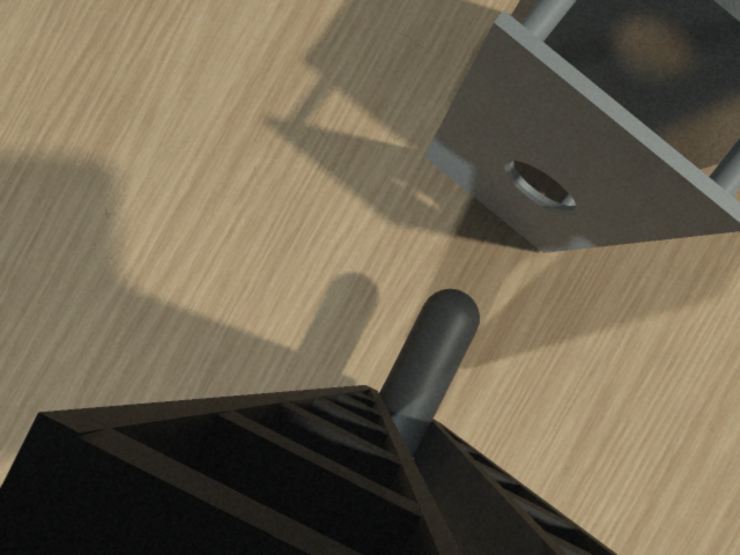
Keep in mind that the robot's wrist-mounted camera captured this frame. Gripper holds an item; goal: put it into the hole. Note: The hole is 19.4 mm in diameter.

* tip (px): [463, 292]
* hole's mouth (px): [539, 188]
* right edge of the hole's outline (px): [571, 211]
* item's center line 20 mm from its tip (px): [427, 361]
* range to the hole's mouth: 13.3 cm
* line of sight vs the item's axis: 87°
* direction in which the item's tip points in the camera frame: [0.45, -0.89, 0.00]
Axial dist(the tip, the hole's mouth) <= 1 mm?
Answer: no
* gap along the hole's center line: 32 mm
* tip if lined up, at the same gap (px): [460, 288]
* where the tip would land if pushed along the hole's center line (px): [540, 195]
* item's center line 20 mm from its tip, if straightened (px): [414, 353]
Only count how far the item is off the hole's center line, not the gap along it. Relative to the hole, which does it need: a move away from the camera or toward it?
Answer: toward
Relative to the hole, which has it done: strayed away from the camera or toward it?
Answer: away
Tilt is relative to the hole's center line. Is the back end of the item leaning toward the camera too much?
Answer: No
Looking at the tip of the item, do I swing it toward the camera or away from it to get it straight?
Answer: Away
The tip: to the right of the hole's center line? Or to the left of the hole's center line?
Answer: right
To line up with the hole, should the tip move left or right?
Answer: left
